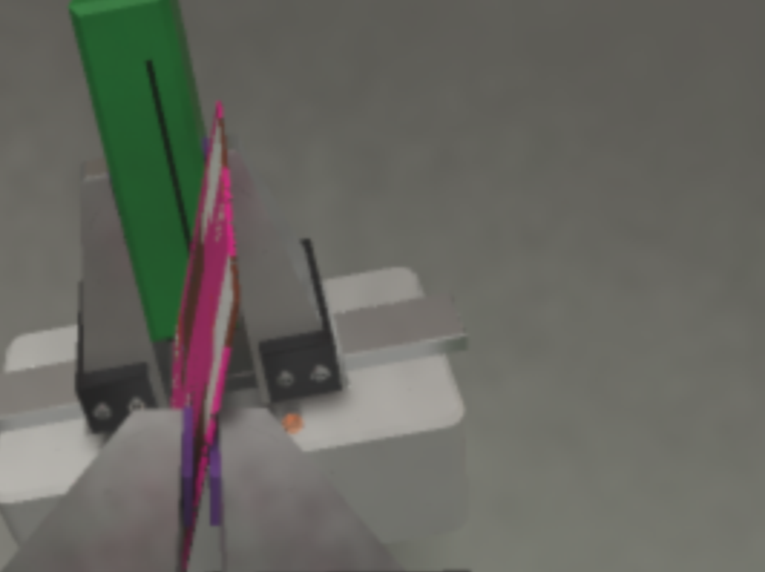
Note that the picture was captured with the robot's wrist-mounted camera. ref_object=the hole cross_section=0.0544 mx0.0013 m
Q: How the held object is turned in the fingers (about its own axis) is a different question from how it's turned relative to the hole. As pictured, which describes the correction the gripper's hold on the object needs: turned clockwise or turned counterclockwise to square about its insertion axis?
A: It needs to be turned counterclockwise.

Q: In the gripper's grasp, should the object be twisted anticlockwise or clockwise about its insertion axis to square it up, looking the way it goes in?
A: Anticlockwise

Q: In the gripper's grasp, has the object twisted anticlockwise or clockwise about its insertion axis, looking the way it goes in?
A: Clockwise

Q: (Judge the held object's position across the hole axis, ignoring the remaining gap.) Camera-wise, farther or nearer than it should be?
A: Farther

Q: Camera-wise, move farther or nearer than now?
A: Nearer

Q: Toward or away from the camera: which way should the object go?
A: Toward the camera

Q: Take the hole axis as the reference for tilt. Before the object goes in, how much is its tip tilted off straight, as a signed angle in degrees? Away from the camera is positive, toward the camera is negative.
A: +2°

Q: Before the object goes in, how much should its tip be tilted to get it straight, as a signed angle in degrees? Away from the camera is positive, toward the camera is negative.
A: -2°

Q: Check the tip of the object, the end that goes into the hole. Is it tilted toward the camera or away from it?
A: Away from it

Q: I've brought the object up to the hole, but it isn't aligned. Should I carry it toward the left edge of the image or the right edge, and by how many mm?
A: The left edge, 4.0 mm

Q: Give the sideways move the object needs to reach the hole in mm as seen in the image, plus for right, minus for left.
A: -4.0 mm

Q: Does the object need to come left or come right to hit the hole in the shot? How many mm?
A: Left, 4.0 mm

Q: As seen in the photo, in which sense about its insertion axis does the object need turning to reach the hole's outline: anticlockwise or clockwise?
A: anticlockwise

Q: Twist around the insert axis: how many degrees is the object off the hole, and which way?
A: 21°, clockwise
